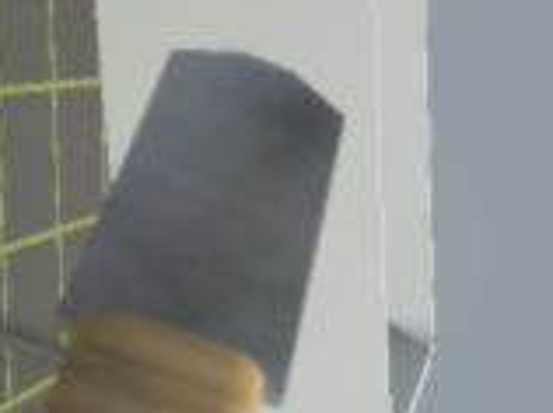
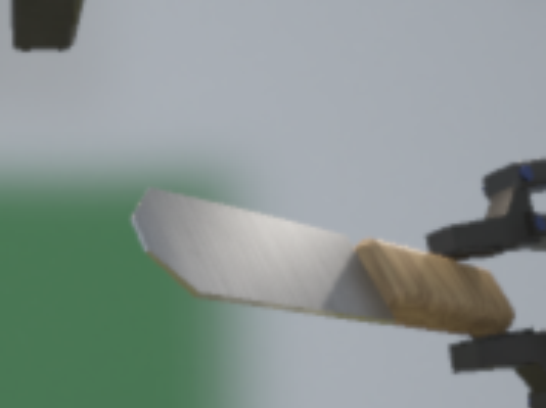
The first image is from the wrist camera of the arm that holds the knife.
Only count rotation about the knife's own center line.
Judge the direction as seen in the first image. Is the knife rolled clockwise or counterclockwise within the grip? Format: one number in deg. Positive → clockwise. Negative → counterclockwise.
24.8

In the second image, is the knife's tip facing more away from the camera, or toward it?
toward
